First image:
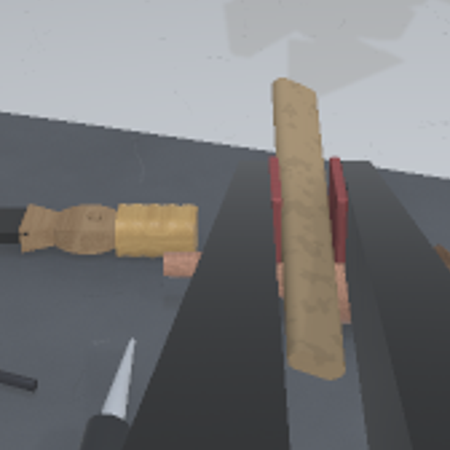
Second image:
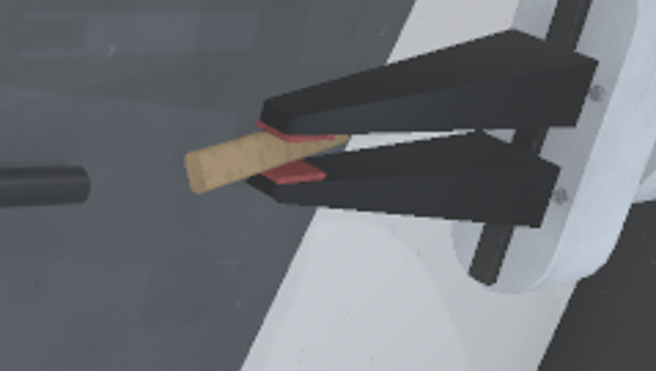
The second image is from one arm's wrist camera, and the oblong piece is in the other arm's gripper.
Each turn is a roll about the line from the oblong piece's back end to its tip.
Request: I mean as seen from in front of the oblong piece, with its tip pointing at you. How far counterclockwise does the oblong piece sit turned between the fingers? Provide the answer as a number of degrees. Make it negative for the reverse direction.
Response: 28
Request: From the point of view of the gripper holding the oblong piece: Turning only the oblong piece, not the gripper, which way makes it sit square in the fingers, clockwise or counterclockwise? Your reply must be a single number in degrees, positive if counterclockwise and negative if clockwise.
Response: 28
